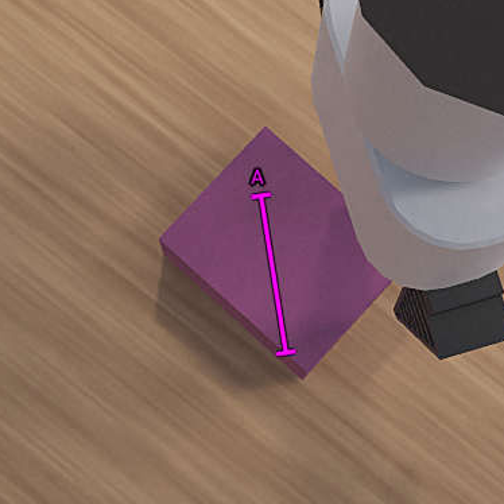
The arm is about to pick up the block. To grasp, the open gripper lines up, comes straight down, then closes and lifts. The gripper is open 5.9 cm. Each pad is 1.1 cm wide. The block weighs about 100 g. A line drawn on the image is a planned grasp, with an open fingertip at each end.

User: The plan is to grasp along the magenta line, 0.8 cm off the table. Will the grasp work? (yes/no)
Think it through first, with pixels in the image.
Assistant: Open fingertips: (260, 195) and (285, 352)
Way in: a finger hits the block at (275, 170).
Answer: no
